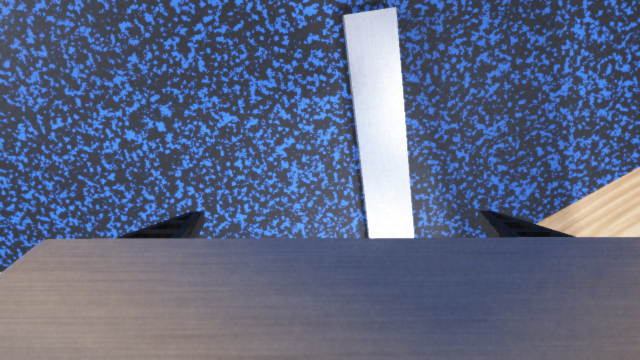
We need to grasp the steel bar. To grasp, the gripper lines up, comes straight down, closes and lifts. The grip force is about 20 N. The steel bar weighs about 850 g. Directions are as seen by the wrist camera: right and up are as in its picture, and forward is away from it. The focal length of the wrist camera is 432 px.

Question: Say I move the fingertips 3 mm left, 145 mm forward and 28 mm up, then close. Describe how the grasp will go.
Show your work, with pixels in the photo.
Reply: Open fingertips: (255, 159) and (399, 159)
Their height above the table: 6 mm
Way in: a finger hits the steel bar at (403, 161).
Answer: A finger hits the steel bar on the way in.
